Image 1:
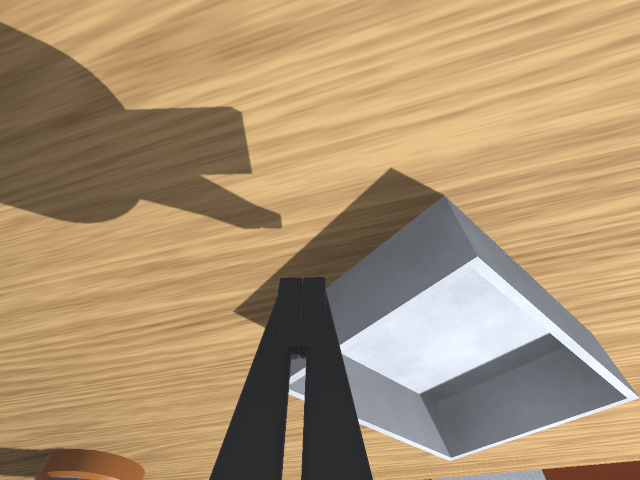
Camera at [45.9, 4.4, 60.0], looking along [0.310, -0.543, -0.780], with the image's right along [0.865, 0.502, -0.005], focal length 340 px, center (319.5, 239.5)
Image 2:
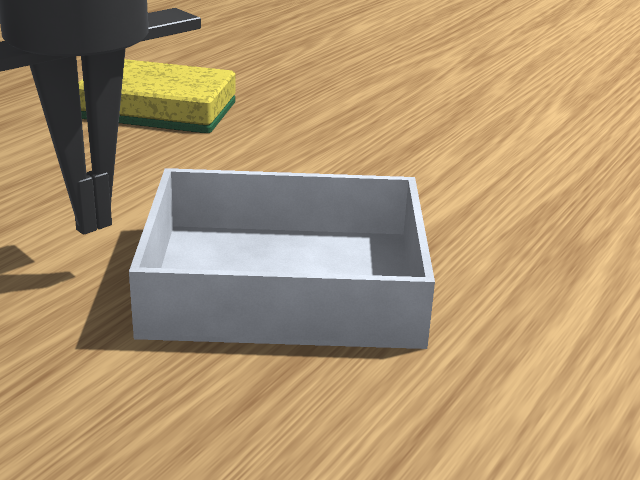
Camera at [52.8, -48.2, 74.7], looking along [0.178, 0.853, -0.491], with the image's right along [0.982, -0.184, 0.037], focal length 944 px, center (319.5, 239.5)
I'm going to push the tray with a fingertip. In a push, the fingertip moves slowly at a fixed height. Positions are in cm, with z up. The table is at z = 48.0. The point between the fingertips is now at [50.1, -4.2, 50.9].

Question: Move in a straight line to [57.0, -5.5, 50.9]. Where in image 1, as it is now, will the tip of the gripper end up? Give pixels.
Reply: [418, 352]

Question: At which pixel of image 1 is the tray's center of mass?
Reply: [444, 347]

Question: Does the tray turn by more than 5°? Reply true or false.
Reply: false

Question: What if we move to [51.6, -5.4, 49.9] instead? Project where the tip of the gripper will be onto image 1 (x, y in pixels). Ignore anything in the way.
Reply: [321, 296]
